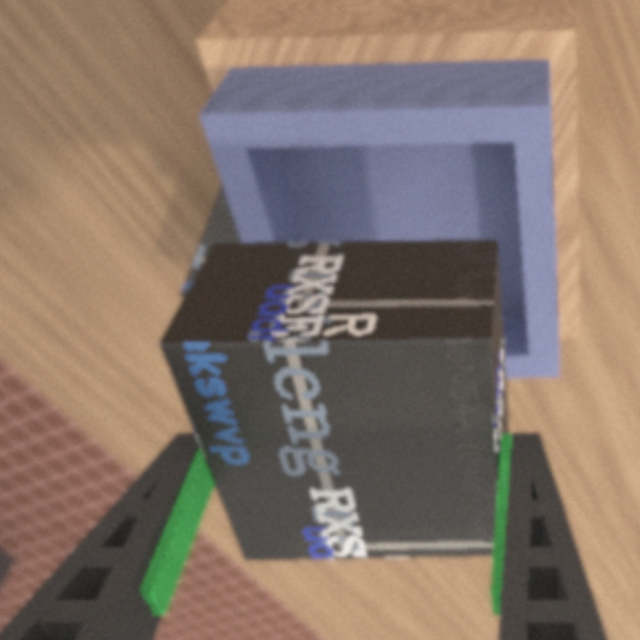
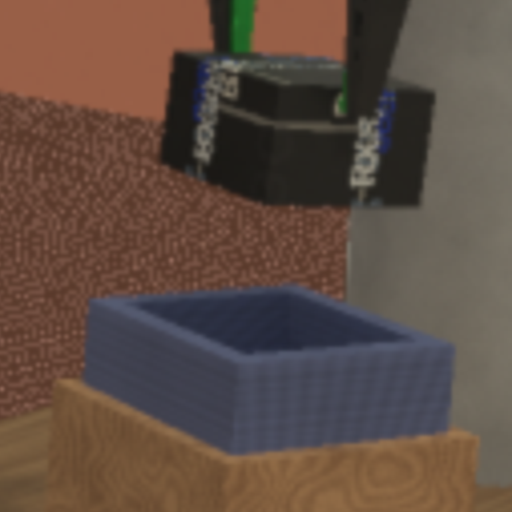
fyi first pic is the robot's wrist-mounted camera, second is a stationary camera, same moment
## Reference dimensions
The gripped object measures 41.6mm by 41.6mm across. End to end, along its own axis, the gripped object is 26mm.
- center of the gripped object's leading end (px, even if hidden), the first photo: (378,355)
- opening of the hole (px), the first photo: (401,262)
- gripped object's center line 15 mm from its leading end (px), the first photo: (364,413)
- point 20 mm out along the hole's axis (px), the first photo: (386,326)
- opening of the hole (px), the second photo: (268,321)
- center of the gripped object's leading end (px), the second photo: (287,186)
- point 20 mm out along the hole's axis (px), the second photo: (275,233)
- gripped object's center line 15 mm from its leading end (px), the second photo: (296,119)
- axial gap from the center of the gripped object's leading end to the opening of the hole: 30.5 mm
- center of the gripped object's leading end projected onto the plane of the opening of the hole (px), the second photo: (277,321)
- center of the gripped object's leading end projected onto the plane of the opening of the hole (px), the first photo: (402,253)
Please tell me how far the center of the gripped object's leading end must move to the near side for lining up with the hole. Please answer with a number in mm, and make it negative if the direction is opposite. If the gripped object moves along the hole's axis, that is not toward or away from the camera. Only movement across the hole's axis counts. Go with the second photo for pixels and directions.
0.9
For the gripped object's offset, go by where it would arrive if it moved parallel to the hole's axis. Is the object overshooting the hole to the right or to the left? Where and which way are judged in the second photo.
right
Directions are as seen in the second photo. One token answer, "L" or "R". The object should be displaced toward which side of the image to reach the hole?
L
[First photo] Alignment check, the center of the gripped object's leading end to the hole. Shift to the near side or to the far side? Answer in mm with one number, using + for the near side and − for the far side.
-2.0
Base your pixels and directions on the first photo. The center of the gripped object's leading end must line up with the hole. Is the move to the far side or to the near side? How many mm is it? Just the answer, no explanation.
2.0 mm to the far side
